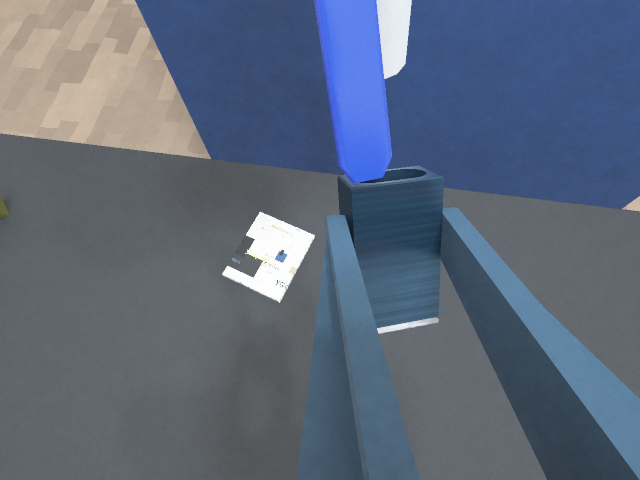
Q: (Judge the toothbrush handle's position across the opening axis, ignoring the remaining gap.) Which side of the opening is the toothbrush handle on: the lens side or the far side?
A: the lens side

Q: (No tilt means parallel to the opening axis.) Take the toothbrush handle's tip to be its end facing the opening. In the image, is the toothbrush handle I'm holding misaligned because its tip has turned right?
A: Yes

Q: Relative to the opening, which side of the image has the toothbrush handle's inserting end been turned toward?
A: Right

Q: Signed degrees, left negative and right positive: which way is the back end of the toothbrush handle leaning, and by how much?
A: -5°

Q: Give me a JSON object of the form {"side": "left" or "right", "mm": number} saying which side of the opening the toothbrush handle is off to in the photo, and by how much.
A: {"side": "left", "mm": 4.5}
